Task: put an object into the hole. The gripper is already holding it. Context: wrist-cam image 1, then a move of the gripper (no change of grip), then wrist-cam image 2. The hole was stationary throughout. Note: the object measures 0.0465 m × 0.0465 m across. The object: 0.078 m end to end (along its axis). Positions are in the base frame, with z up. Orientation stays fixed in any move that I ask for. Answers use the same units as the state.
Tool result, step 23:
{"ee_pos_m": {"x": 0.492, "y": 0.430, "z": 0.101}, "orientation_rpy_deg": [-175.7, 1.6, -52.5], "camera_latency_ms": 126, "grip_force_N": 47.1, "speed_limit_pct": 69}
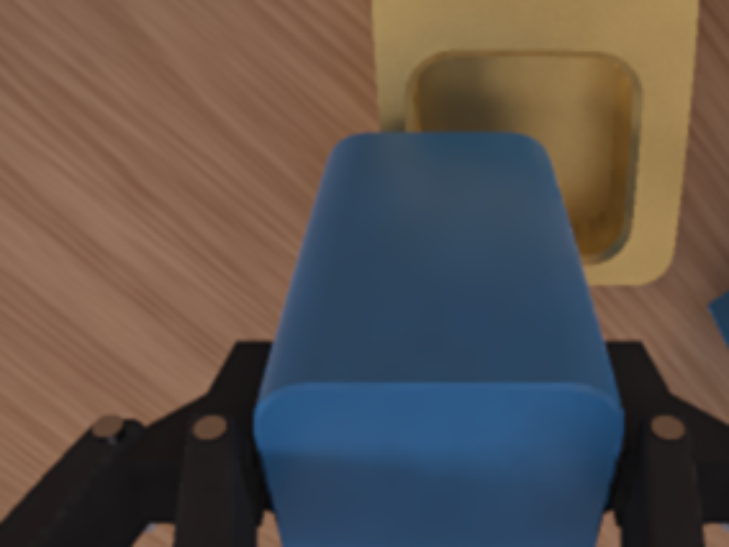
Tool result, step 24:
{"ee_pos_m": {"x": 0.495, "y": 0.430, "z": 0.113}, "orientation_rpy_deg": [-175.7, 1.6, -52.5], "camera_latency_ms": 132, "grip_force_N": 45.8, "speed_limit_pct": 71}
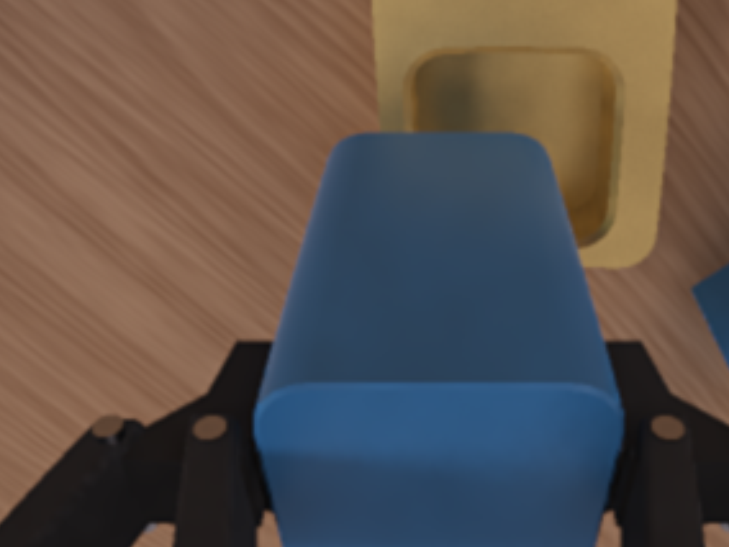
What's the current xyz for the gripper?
{"x": 0.495, "y": 0.430, "z": 0.113}
